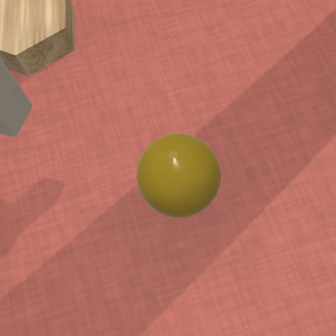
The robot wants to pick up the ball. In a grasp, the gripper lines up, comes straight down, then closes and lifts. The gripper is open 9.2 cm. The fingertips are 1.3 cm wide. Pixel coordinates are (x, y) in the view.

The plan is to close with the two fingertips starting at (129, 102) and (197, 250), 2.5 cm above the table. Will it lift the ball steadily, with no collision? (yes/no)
yes
